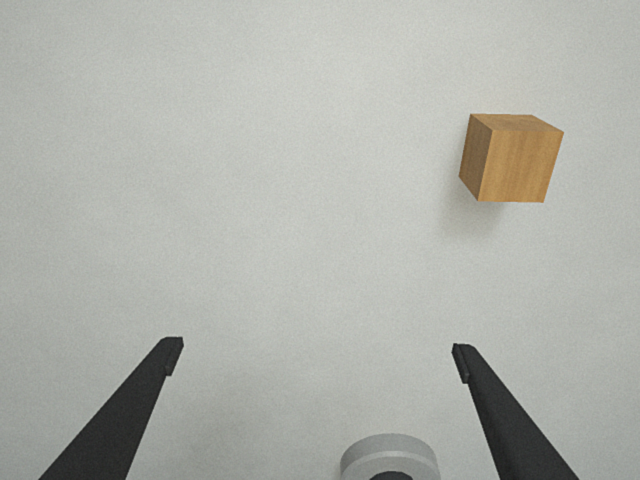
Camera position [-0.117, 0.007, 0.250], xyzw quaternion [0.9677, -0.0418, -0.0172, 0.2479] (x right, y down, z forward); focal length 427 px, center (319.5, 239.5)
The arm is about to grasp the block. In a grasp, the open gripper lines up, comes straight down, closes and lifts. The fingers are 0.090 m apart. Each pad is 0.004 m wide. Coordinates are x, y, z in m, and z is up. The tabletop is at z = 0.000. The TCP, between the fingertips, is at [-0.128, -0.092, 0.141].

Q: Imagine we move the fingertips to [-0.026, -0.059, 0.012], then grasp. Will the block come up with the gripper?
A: Yes.
